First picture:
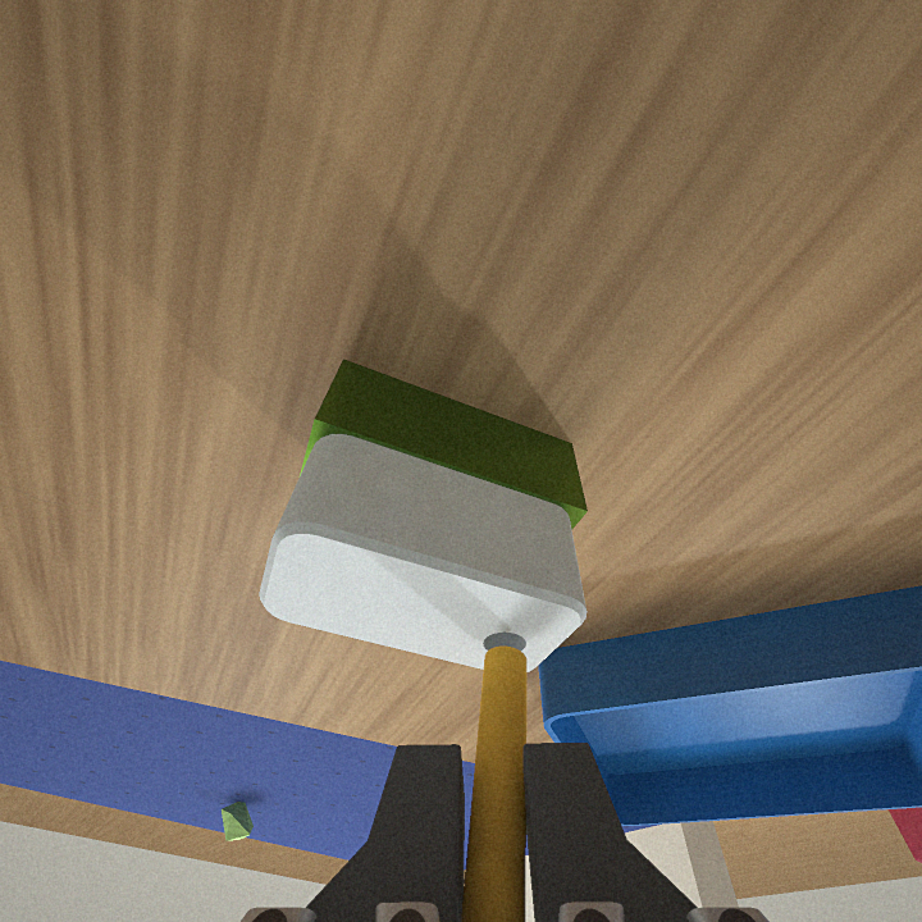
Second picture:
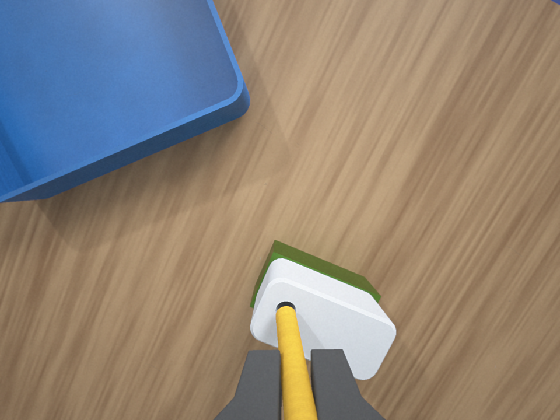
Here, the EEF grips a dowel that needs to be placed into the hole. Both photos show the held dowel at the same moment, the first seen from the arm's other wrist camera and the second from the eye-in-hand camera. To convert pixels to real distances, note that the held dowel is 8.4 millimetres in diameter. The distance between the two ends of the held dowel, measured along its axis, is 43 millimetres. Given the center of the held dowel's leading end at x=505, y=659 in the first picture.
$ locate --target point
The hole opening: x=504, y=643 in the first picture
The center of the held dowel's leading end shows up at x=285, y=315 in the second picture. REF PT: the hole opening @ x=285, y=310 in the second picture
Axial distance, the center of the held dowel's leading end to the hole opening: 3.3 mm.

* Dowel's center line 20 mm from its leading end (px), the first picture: x=500, y=768
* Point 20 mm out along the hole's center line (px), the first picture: x=508, y=753
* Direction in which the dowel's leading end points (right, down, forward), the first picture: [0.12, -0.53, 0.84]
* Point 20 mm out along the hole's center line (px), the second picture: x=287, y=343
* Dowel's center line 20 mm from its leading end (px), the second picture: x=291, y=356
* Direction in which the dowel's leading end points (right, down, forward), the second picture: [-0.08, -0.25, 0.97]
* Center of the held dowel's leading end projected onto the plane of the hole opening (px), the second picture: x=285, y=310
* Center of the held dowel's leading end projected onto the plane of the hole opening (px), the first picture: x=505, y=644
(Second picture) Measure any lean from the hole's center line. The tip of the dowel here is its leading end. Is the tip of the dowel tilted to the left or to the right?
The tip is tilted to the left.
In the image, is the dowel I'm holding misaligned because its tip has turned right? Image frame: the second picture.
No
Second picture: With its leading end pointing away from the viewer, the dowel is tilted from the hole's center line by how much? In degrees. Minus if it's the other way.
-7
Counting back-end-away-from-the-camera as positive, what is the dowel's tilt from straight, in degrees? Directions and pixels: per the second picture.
7 degrees
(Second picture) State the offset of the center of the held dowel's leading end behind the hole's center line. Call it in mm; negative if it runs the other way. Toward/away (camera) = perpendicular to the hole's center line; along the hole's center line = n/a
0
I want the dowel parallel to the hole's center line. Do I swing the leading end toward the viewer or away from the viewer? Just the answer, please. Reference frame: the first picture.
Toward
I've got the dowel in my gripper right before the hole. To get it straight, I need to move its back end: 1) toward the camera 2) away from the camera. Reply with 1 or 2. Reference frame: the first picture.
2
